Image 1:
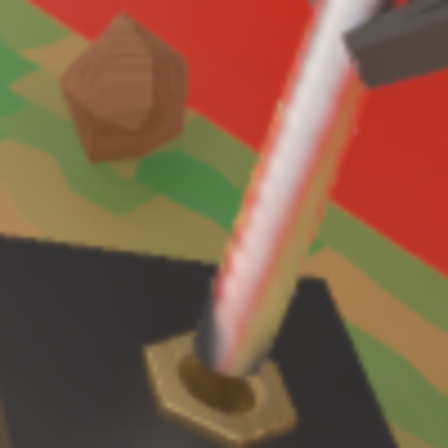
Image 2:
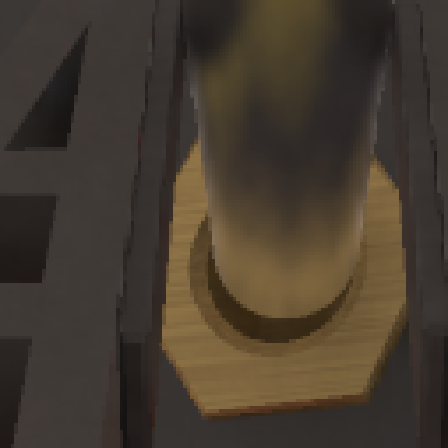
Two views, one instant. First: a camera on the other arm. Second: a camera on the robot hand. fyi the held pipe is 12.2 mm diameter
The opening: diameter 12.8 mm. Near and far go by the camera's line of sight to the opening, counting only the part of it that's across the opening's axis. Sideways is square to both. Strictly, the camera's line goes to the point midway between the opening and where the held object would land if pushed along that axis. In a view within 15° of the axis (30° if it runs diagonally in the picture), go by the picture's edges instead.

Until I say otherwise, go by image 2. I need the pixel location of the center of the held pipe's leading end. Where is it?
[286, 243]
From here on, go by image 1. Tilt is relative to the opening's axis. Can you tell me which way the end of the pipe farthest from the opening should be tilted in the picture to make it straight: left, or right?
Right
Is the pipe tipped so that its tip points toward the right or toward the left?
Its tip points toward the right.
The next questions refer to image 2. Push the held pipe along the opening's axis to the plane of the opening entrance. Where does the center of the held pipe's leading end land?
[295, 254]
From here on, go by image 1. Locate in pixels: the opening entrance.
[221, 382]
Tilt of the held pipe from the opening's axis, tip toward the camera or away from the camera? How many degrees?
Toward, 8 deg
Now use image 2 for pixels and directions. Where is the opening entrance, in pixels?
[277, 261]
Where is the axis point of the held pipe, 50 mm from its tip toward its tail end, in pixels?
[287, 62]
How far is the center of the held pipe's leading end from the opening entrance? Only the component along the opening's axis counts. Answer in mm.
4.4 mm
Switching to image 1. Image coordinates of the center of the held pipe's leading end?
[226, 356]
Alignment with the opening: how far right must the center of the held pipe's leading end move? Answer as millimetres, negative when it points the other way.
1.2
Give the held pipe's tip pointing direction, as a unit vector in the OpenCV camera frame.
[-0.25, 0.85, 0.46]
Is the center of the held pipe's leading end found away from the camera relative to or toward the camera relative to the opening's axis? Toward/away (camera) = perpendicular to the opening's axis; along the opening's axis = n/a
Away
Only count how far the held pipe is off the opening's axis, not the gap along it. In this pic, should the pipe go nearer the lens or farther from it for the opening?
Nearer
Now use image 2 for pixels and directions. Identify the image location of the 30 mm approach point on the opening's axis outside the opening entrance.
[209, 176]
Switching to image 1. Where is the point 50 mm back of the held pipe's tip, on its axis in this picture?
[330, 82]
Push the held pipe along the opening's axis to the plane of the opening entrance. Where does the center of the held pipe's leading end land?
[217, 375]
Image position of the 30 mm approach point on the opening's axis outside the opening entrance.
[290, 242]
